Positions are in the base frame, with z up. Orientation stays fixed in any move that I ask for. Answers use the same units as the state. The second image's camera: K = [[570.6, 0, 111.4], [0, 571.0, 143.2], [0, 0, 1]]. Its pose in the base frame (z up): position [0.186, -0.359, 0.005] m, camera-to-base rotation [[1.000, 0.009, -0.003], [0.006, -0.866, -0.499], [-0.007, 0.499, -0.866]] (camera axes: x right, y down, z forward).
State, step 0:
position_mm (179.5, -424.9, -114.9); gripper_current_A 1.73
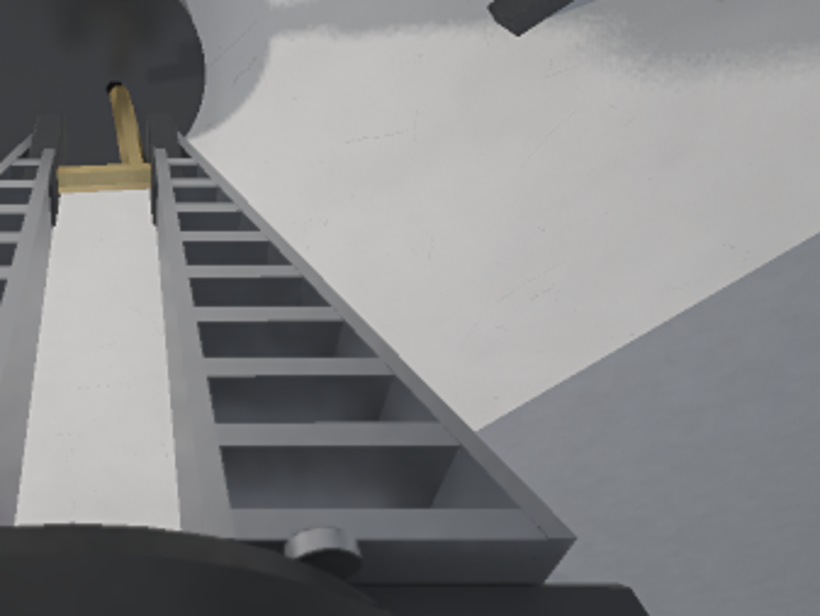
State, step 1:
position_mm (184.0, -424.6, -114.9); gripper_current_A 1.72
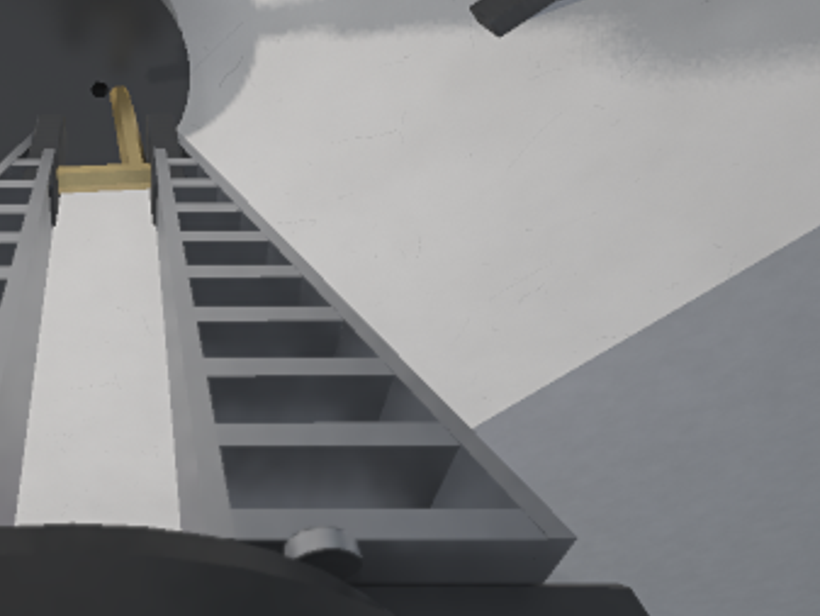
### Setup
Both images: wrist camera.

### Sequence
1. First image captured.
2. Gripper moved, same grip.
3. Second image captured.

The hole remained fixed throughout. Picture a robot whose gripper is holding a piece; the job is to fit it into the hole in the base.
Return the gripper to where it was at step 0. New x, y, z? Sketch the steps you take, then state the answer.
Now at (184.0, -424.6, -114.9)
Move by (-4.5, -0.3, 0.0)
x: 184.0 - 4.5 = 179.5
y: -424.6 - 0.3 = -424.9
z: -114.9 + 0.0 = -114.9
So: (179.5, -424.9, -114.9)
